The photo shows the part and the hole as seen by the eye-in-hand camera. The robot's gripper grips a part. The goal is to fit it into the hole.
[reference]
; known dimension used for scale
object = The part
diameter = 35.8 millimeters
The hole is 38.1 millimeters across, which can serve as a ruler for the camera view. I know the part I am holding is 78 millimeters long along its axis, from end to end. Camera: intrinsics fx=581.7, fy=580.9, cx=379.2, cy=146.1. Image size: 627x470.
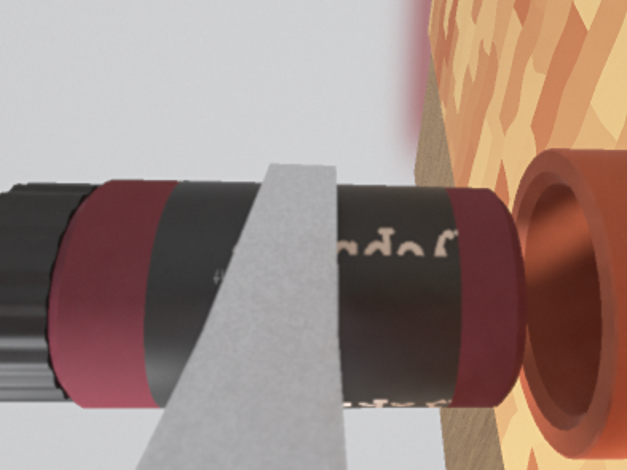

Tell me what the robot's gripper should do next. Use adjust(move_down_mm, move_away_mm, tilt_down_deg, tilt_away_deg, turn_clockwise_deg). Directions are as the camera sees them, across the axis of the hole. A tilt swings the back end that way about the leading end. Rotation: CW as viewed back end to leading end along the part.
adjust(0.1, -0.3, 0, 0, 0)

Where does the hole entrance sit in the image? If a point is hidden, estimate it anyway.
(547, 294)

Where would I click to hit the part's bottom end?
(496, 292)

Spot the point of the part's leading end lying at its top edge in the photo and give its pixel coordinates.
(493, 200)

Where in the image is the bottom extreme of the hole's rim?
(554, 414)

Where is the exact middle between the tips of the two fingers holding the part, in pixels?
(307, 254)

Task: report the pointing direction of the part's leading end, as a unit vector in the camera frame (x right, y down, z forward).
[1.00, 0.03, 0.07]

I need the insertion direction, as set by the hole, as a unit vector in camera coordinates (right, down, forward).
[1.00, 0.02, 0.07]

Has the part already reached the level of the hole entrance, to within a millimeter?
No

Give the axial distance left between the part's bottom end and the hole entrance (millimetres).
8.6 mm

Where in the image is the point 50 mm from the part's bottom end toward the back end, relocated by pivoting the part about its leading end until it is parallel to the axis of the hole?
(198, 291)

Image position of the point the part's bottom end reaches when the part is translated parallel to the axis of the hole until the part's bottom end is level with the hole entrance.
(546, 293)

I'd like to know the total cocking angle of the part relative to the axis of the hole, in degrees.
0°
